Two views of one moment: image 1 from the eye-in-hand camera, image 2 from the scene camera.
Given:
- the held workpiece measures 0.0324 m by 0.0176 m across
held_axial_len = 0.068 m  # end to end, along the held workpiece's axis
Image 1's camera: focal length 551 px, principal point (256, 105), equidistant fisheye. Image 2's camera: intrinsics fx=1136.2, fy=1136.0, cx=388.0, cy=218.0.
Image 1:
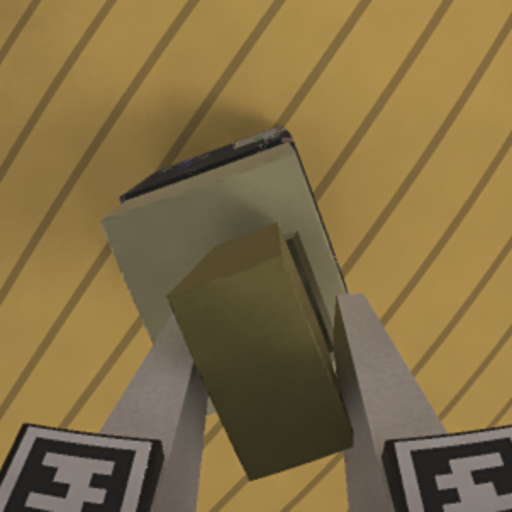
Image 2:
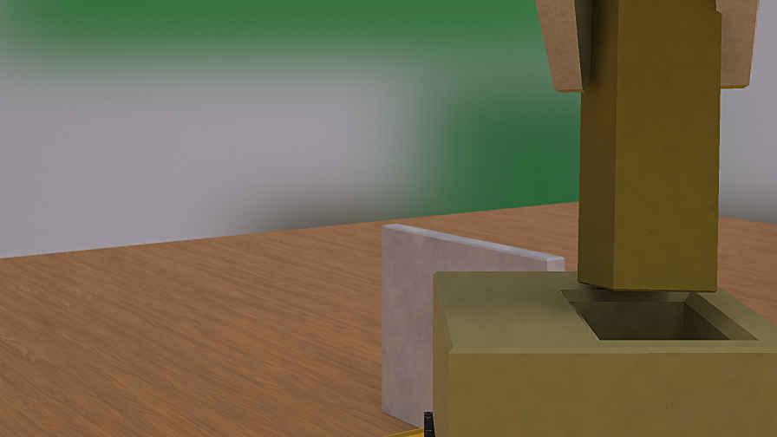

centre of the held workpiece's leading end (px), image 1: (269, 289)
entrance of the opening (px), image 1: (277, 312)
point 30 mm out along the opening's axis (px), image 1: (282, 361)
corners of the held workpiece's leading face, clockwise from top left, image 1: (215, 245), (277, 221), (321, 331), (260, 354)
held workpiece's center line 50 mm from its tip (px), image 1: (266, 342)
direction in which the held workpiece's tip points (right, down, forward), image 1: [0.03, 0.14, 0.99]
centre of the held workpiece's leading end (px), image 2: (641, 287)
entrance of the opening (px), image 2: (649, 312)
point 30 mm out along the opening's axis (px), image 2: (654, 142)
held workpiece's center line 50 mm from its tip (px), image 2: (646, 15)
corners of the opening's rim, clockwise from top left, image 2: (571, 291), (684, 291), (742, 337), (606, 337)
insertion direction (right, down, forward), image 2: [0.00, 0.99, 0.14]
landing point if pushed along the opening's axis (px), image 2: (641, 302)
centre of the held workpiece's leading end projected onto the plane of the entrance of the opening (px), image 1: (268, 286)
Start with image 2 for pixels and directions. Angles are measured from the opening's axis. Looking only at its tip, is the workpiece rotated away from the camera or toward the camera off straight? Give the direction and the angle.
Toward the camera, 9°
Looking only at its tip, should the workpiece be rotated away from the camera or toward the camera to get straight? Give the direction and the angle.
Away from the camera, 9°
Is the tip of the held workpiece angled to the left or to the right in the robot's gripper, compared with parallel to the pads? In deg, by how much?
0°
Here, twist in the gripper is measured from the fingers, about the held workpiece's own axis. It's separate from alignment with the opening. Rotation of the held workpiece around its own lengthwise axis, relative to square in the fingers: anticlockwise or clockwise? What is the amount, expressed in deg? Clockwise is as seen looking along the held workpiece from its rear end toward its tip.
anticlockwise, 21°
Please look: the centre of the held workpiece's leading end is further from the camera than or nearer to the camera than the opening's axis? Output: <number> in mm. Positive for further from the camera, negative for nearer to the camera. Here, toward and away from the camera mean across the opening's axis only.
8.0
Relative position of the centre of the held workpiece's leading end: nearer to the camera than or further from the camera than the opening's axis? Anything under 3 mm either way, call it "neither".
further
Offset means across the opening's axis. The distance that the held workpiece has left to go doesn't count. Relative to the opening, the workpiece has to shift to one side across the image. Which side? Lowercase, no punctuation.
right
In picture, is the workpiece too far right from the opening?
No
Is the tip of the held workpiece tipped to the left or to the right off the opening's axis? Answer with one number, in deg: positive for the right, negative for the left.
1
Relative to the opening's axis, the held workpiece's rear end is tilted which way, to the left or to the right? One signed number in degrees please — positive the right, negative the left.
-1
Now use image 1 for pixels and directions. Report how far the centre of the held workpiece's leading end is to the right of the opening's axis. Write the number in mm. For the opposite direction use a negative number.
-1.8
